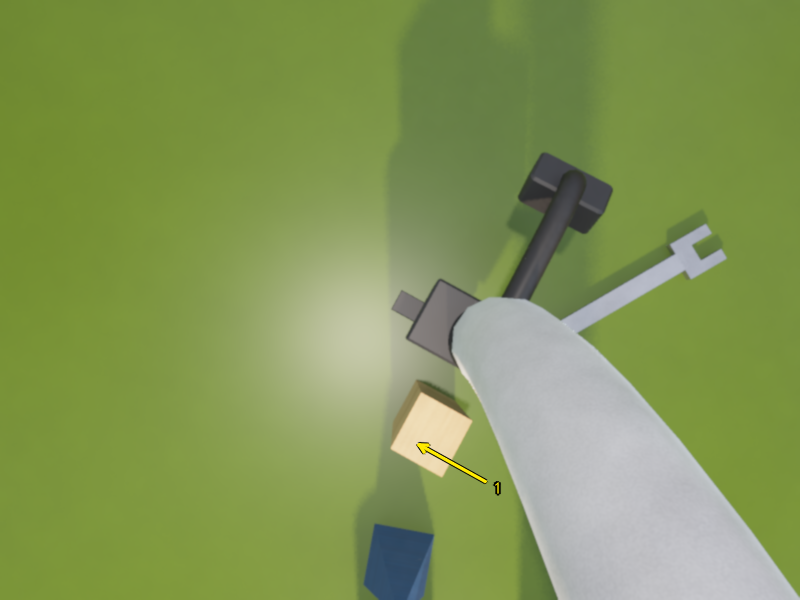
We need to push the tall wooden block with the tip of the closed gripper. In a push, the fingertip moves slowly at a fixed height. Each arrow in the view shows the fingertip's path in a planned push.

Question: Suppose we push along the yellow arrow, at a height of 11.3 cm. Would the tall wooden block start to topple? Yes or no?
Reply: Yes
